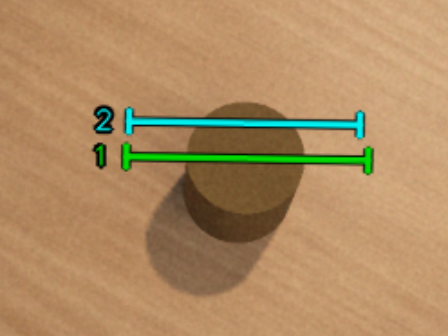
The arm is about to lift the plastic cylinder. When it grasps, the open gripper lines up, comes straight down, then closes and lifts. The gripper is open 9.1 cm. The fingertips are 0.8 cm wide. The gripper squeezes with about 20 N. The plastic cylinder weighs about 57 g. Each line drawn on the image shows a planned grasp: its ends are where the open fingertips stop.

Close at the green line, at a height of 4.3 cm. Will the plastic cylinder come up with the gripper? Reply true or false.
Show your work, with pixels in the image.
Open fingertips: (126, 156) and (368, 160)
Way in: clear.
Between the pads: nothing. They close 0.2 cm short of it.
Answer: false
